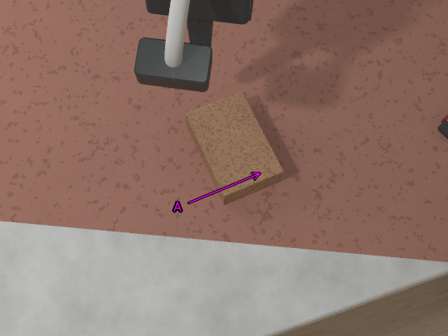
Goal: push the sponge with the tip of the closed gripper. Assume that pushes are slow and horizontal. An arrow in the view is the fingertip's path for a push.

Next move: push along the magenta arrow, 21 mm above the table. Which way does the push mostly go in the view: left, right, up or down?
right

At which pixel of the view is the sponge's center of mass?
(232, 147)

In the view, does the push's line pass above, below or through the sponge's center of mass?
Below it

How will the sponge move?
It slides, and turns counterclockwise by about 35° (seen from above).
